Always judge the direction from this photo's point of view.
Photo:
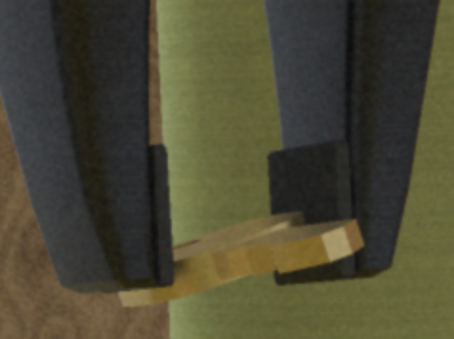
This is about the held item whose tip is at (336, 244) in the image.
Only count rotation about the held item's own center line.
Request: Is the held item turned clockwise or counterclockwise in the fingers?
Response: Counterclockwise
